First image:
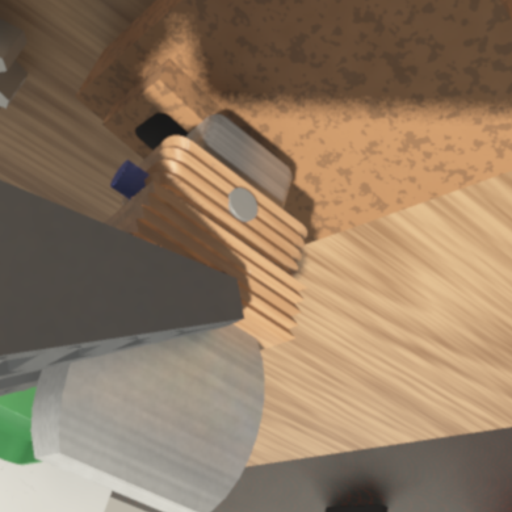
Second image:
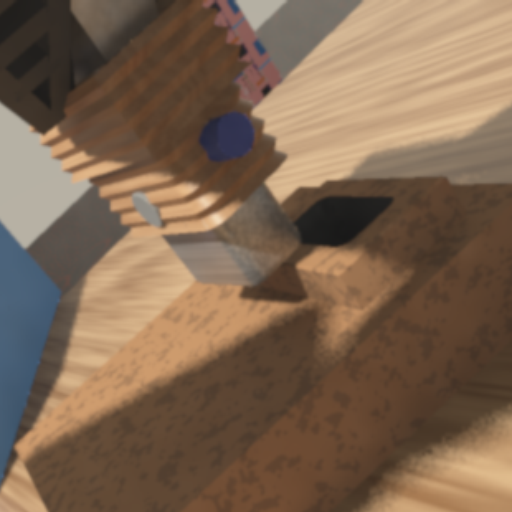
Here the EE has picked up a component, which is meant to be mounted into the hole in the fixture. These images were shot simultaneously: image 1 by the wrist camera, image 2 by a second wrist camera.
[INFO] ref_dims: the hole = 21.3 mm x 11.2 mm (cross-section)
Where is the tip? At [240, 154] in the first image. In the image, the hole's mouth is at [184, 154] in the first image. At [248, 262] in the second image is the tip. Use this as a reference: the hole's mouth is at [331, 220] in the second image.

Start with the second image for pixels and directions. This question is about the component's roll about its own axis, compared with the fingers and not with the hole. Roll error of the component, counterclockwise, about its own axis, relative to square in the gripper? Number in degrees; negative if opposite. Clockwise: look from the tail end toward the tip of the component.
0
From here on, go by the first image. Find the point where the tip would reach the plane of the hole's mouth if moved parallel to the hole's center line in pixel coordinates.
[243, 147]
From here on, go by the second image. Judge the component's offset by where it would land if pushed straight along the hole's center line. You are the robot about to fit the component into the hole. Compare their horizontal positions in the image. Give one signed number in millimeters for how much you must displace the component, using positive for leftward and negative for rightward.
-14.0 mm
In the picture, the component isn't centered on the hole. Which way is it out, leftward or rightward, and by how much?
Leftward, 14.0 mm
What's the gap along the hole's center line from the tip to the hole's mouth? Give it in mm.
2.1 mm
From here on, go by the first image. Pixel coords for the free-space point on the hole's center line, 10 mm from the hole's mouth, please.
[168, 189]
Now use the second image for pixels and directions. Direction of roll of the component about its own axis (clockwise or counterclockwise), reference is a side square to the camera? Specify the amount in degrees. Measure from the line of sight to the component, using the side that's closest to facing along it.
24° counterclockwise
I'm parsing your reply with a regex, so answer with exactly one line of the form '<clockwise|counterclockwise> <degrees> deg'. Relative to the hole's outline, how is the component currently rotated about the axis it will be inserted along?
counterclockwise 7 deg
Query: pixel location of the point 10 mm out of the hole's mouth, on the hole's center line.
[297, 167]
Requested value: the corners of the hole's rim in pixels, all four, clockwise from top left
[272, 240], [321, 196], [400, 196], [343, 248]
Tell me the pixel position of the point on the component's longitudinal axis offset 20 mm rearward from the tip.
[172, 160]
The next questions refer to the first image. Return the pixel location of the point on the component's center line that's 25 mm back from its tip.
[205, 254]
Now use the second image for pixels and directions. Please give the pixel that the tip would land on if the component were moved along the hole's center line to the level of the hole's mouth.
[255, 272]
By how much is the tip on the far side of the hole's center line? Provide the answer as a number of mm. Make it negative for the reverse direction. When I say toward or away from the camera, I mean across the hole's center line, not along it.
0.4
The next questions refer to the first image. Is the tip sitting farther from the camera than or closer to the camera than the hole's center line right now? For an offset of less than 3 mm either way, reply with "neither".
Closer
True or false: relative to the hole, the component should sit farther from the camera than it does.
True
